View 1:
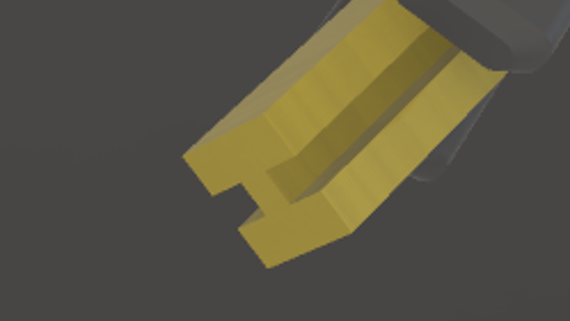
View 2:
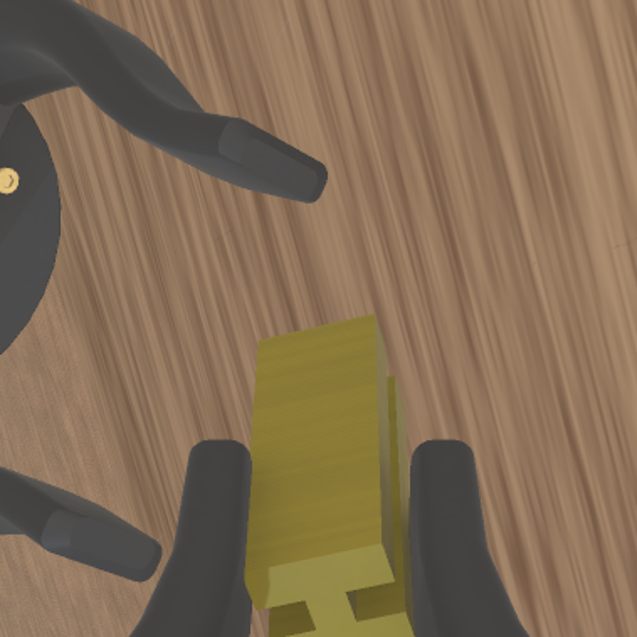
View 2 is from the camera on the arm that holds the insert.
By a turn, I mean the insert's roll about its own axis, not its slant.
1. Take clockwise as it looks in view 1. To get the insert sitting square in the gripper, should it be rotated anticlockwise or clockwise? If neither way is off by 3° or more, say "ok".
Anticlockwise
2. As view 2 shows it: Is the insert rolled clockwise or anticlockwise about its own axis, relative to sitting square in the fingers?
Anticlockwise
